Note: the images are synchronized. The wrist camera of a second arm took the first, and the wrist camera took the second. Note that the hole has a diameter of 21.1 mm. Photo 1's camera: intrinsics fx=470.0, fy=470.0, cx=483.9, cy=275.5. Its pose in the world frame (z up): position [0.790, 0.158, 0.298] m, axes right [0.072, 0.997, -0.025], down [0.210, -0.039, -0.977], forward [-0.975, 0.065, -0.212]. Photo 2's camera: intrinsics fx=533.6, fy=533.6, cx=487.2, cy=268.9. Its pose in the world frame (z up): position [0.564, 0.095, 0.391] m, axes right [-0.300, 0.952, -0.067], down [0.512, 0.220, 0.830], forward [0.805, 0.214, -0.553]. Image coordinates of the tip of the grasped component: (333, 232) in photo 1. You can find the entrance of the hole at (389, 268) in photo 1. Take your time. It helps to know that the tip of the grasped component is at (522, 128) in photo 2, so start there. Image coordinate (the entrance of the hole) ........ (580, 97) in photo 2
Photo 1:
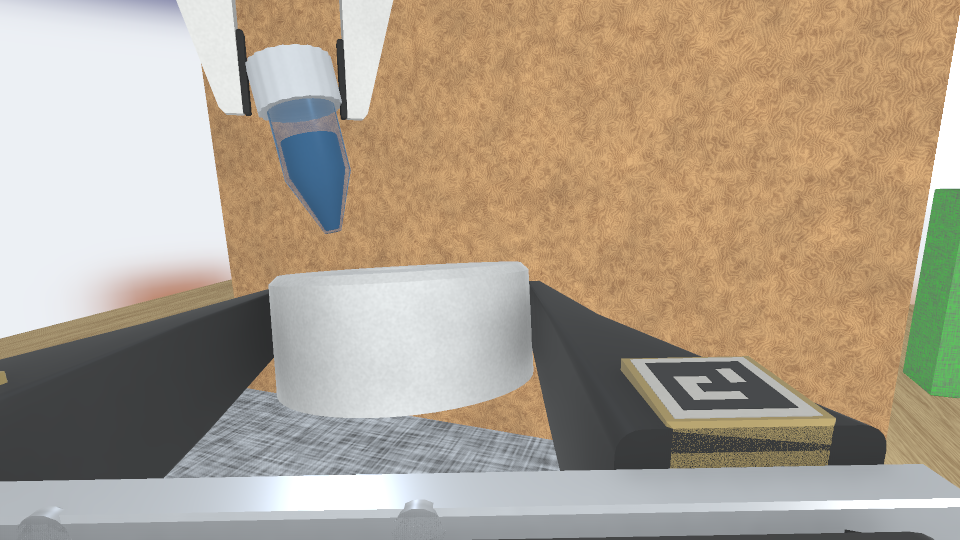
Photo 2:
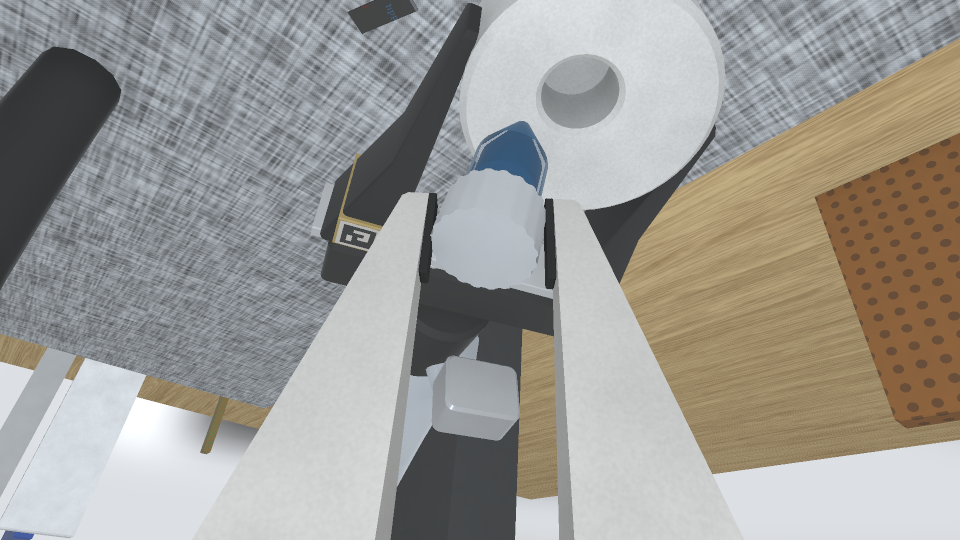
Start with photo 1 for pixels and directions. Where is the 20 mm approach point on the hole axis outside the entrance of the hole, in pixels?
(385, 201)
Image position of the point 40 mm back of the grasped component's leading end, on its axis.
(296, 89)
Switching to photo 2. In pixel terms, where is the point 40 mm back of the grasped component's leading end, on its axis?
(490, 228)
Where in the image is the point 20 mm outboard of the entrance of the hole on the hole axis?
(587, 139)
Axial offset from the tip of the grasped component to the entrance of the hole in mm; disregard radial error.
11.3 mm
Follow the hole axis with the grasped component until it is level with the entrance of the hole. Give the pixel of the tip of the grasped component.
(521, 105)
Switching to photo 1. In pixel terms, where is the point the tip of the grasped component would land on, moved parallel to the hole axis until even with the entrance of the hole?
(336, 272)
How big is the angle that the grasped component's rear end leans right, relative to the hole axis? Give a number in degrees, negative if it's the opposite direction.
-10
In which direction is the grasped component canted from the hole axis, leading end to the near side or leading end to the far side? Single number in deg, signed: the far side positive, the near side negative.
0
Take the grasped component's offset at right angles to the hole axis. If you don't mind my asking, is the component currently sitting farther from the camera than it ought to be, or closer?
closer
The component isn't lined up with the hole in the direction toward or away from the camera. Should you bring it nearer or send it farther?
Farther
